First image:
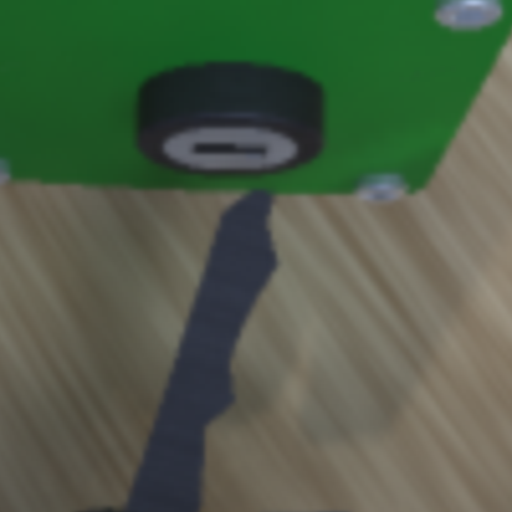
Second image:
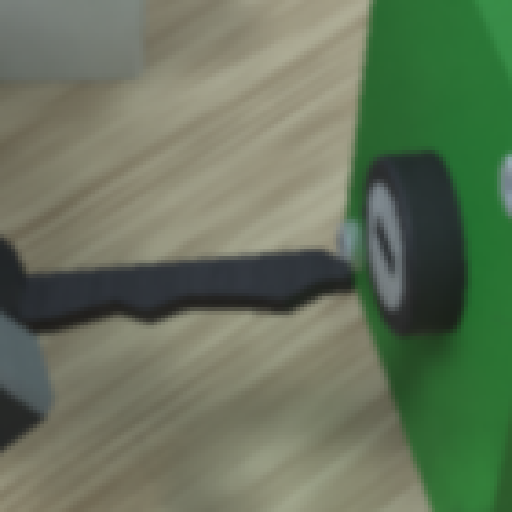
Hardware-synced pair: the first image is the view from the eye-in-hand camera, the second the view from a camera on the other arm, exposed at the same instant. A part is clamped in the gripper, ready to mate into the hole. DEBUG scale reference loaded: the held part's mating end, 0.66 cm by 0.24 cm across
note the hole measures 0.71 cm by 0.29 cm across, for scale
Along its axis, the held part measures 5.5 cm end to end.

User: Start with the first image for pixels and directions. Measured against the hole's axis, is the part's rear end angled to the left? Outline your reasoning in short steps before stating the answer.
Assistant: Tip at [264, 191]
30 mm back along its center line: [169, 486]
If it were straight, that would be at [258, 498]
The difference has a component of 90.4 px to the left
At about 11.07 px/mm, that's 90.4 / 11.07 = 8.2 mm
Its rear end leans asin(8.2 / 30) = 16° that way, so its tip points to the right
Answer: yes

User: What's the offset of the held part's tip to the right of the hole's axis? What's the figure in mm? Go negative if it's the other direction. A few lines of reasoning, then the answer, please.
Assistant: Tip at [264, 191], hole at [230, 148]
Gap along the axis ≈ 4.2 mm
Pushed straight in, it lands at [265, 151]
Its miss has a component of 35.4 px to the right
Scale that way ≈ 10.45 px/mm
Offset = 35.4 / 10.45 = 3.4 mm
Answer: 3.4

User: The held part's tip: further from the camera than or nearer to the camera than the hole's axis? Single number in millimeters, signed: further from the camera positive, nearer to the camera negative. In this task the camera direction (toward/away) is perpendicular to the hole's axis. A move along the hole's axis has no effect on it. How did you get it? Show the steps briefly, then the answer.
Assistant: The first image: tip at [264, 191], hole at [230, 148]
The second image: tip at [352, 277], hole at [385, 246]
Let g be the gap along the axis, d the offset away from the first image's camera, and s the offset to the right in the first image
s ≈ 3.4 mm
In the first image it looks 4.1 mm out along the axis: 0.94 g + 0.33 d = 4.1
In the second image it looks 2.7 mm across the axis (down is positive): 0.75 d + 0.66 s = 2.7
Solving: g = 4.1 mm, d = 0.6 mm
Answer: 0.6

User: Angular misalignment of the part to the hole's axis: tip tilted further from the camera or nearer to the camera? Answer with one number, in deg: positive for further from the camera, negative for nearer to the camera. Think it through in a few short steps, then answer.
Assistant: If it were straight, the part would be seen about 72° from end-on
It's seen about 85° from end-on
Its rear end leans 85 - 72 = 13° further from the camera, so its tip points nearer to the camera
Answer: -13
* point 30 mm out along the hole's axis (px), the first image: [221, 452]
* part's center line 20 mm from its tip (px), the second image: [153, 294]
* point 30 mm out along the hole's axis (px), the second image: [86, 276]
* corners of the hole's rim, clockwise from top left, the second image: [378, 211], [396, 261], [393, 282], [375, 232]
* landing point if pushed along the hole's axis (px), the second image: [394, 273]

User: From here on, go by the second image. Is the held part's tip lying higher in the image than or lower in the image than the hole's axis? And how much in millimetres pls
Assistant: 2.7 mm lower

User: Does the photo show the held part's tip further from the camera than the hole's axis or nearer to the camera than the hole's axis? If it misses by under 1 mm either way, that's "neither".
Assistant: nearer

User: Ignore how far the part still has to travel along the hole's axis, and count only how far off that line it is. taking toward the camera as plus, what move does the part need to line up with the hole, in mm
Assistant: -2.1 mm
